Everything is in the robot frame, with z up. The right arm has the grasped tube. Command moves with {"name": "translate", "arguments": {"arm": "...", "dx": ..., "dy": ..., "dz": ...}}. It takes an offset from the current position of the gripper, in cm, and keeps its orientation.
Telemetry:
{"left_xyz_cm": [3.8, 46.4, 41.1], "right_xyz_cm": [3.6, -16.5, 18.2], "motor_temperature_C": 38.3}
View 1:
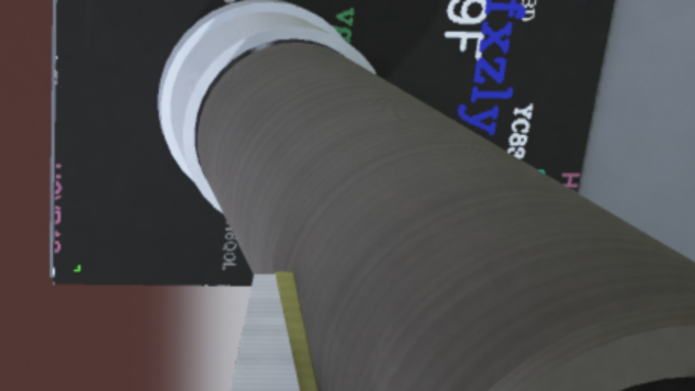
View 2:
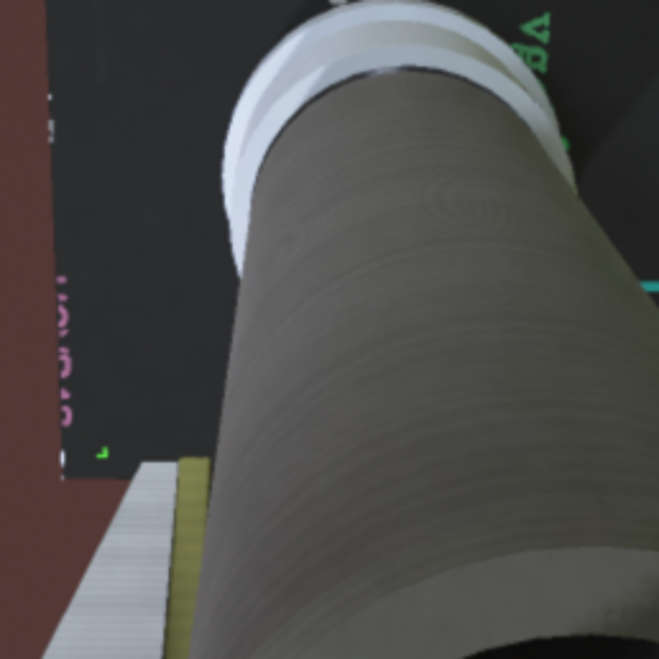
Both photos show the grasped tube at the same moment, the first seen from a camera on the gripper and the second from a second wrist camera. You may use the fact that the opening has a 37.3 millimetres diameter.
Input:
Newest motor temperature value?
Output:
38.3 C
